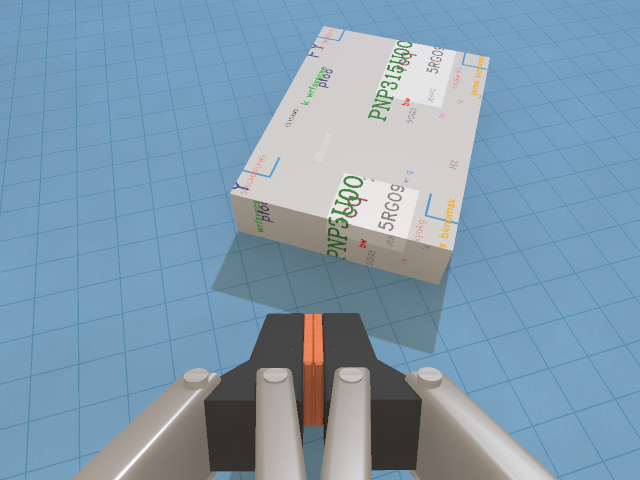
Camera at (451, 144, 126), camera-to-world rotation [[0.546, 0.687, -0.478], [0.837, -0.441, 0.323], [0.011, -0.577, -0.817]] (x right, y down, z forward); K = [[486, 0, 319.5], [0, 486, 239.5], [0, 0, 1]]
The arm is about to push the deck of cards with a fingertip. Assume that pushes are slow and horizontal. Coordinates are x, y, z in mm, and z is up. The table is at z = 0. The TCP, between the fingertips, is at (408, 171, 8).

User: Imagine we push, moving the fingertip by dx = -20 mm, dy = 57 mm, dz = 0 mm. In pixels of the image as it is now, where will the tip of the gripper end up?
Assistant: (432, 201)

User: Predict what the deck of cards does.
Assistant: It slides, and turns counterclockwise by about 25° (seen from above).

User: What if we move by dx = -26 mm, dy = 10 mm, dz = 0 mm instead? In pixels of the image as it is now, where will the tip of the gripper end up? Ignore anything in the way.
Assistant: (294, 252)
